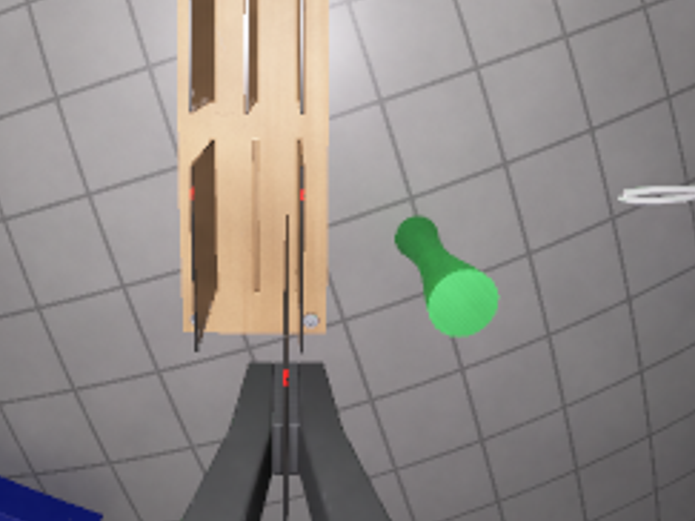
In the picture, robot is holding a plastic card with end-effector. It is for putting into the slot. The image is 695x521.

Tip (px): (287, 301)
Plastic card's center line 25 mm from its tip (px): (287, 335)
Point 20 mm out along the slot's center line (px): (253, 233)
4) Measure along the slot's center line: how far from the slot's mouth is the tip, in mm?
Can't tell exactly when looking along the axis: probably 29 to 54 mm. A side view would help.
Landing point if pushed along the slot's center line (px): (287, 263)
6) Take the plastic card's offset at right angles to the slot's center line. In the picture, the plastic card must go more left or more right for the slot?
More left
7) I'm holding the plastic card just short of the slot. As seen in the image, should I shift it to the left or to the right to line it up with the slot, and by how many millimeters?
To the left, 12.1 mm
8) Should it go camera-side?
Yes.
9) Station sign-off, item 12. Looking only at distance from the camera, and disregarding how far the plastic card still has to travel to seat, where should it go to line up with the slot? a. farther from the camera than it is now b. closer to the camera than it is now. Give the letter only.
b
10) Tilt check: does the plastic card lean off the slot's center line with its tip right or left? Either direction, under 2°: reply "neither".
neither
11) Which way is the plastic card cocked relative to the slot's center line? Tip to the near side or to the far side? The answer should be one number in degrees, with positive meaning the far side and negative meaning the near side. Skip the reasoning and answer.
0.0
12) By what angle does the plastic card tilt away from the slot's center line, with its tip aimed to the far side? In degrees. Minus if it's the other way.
0.0
